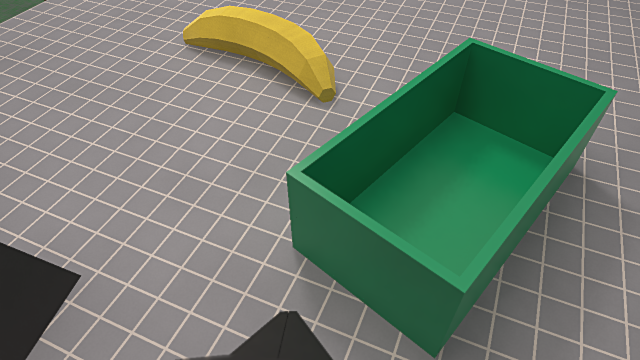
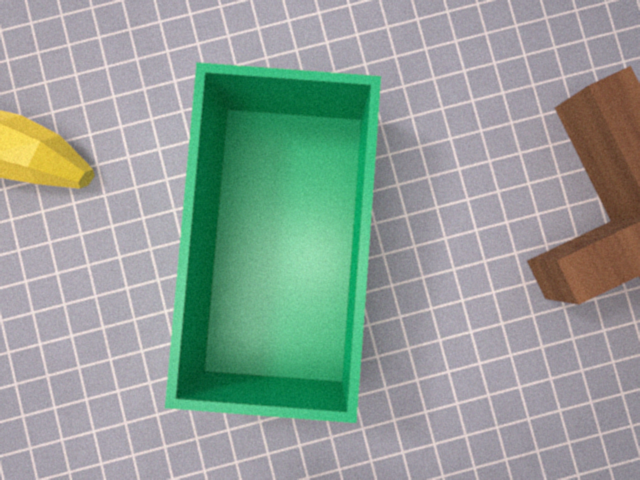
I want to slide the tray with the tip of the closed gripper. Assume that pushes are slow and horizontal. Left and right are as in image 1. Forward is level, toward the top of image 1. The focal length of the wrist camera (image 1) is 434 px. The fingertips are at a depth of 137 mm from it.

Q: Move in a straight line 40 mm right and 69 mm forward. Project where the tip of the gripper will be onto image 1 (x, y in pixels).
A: (389, 170)

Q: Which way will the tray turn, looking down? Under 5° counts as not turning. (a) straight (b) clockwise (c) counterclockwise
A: b
